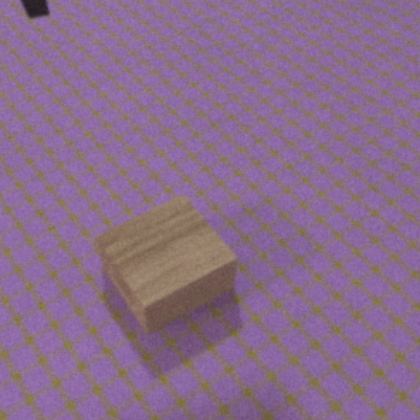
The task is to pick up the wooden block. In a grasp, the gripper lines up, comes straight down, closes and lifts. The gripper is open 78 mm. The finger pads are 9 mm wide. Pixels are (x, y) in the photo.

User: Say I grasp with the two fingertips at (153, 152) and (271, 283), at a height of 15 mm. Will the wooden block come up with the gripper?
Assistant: No
